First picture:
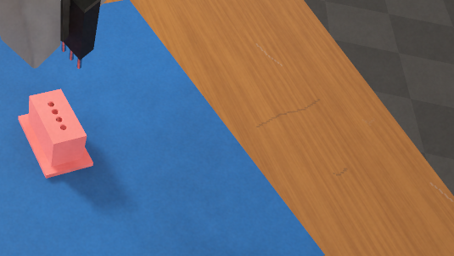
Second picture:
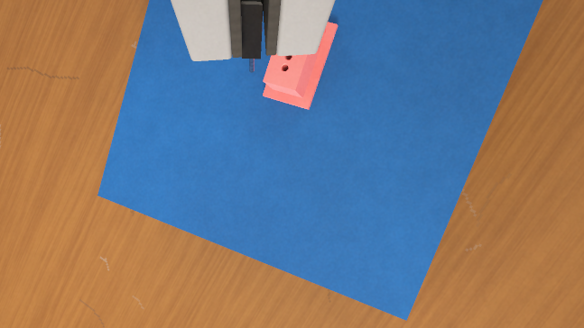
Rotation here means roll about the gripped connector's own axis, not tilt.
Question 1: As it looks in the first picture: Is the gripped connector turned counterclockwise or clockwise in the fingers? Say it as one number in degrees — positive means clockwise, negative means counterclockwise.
6.0
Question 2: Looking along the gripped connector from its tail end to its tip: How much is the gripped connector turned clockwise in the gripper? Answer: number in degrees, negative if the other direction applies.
6.0
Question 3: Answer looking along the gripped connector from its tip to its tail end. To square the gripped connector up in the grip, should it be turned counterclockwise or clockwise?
clockwise
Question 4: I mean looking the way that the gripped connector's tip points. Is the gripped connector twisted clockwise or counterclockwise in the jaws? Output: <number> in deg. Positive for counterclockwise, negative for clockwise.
-6.0
